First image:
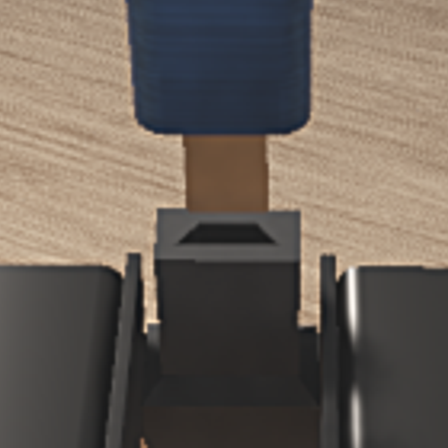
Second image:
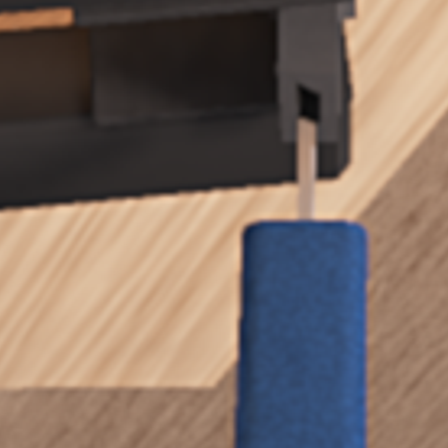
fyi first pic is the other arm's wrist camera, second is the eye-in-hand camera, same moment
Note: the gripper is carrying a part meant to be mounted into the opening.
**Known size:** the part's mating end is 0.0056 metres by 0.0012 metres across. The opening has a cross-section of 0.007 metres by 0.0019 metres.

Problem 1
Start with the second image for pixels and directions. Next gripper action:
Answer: It's lined up and straight, so push it straight in.
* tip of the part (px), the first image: (227, 206)
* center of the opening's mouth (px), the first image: (227, 234)
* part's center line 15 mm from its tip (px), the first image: (222, 43)
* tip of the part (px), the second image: (307, 136)
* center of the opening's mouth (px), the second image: (308, 108)
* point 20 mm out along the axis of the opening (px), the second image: (304, 310)
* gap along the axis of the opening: 2.9 mm
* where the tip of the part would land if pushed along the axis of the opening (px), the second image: (308, 108)
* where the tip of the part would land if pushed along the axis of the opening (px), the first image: (228, 234)
